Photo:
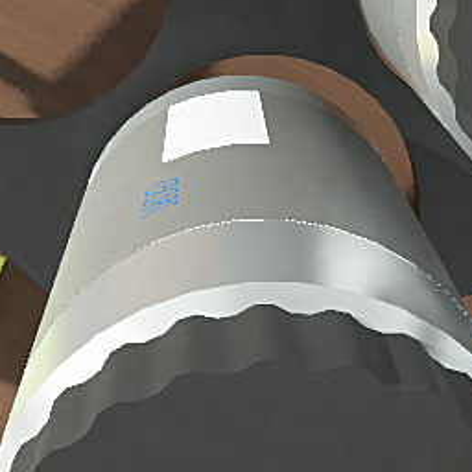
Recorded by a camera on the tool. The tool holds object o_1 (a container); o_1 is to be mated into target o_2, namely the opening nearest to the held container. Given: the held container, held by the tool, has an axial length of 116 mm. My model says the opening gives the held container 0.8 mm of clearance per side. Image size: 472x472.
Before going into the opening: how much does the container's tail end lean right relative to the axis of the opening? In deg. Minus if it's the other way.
0
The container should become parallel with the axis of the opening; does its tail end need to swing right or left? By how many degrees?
0 degrees
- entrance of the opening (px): (263, 209)
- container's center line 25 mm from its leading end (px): (245, 279)
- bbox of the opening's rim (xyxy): [107, 56, 418, 357]
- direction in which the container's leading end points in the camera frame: [0.00, -0.15, 0.99]
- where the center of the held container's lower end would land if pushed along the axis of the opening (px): (238, 212)
